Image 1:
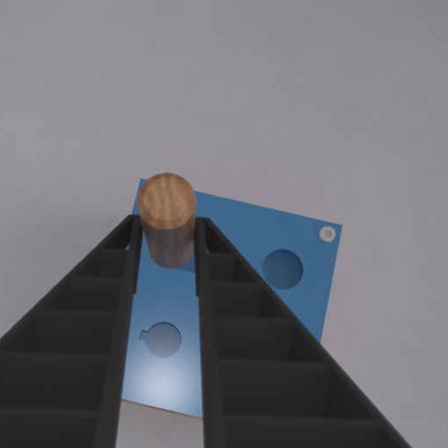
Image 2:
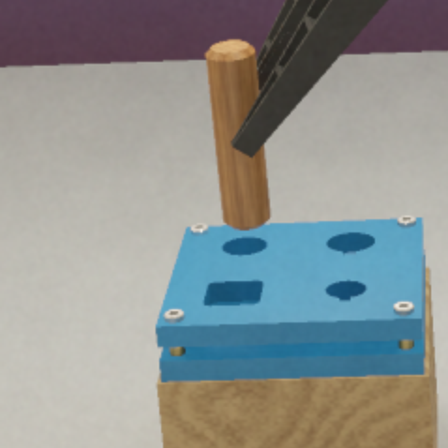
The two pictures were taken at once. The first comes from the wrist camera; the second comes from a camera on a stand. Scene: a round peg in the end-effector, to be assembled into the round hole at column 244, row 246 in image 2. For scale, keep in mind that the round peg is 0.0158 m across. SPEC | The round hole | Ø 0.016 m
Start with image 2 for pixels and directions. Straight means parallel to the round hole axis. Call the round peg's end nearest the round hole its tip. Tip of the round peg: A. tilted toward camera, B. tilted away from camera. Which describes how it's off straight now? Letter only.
B
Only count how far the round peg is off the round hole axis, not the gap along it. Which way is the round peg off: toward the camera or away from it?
Toward the camera, 44 mm.
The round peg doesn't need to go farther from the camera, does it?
Yes, it does.
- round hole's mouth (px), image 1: [282, 269]
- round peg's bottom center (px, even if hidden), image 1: [170, 247]
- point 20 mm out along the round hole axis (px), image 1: [292, 259]
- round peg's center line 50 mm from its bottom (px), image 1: [167, 209]
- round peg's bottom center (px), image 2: [247, 222]
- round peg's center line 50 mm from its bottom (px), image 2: [232, 78]
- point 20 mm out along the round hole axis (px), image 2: [239, 192]
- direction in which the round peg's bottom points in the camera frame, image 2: [0.10, 0.94, 0.31]
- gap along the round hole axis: 27 mm
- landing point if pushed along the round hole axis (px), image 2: [254, 298]
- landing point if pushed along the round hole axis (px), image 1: [170, 261]
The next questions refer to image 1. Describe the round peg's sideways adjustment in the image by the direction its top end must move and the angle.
Right, 2°
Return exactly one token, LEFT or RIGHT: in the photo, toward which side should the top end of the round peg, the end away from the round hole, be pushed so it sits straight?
RIGHT
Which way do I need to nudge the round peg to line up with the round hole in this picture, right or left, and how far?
Right, 44 mm
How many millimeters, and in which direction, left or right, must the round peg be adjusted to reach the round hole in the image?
44 mm, right
